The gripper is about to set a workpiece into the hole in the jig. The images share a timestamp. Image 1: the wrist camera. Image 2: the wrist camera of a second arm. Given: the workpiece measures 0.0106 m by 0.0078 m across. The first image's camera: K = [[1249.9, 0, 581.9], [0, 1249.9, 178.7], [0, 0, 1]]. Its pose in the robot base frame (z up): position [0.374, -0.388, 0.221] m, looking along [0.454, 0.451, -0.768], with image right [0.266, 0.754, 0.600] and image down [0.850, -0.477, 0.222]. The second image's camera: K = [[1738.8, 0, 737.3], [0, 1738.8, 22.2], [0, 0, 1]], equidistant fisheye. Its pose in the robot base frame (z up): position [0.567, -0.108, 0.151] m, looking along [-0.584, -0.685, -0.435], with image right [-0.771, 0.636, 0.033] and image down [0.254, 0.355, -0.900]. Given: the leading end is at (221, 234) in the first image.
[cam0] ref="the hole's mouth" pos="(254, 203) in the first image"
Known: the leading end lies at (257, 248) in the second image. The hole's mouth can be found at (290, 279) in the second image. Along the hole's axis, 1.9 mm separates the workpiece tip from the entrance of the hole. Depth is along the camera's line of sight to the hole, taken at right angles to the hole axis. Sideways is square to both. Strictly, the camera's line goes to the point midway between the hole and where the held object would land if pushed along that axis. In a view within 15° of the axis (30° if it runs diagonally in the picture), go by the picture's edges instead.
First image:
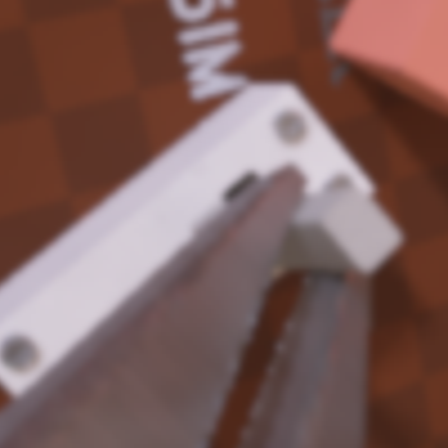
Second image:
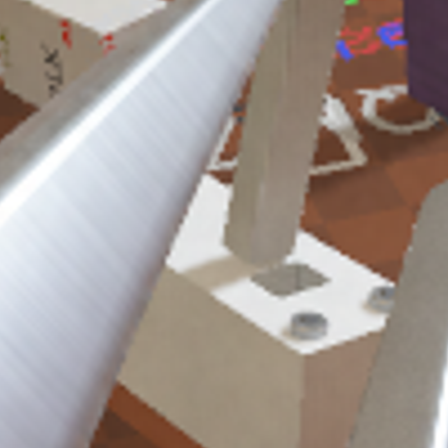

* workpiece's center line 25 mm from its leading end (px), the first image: (259, 232)
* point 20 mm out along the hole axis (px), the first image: (284, 213)
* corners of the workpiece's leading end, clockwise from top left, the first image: (188, 227), (218, 200), (254, 241), (224, 267)
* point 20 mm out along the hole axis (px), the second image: (297, 166)
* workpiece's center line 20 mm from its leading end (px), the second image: (278, 139)
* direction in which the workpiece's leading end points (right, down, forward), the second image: [-0.27, 0.93, 0.26]
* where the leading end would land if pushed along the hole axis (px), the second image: (256, 258)
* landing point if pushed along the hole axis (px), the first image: (219, 233)

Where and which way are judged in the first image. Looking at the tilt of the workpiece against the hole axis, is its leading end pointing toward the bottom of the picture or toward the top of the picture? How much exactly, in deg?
down, 7°

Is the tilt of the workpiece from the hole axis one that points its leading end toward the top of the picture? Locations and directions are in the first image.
no

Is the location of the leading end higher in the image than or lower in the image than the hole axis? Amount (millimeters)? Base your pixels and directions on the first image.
lower, 7.8 mm

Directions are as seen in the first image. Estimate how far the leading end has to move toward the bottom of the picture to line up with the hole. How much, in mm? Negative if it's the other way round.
-7.8

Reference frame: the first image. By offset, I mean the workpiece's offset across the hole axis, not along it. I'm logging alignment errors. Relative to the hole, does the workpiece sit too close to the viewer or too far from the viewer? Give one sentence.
It sits too close to the viewer.

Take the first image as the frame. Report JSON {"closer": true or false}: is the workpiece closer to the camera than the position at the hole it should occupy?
{"closer": true}
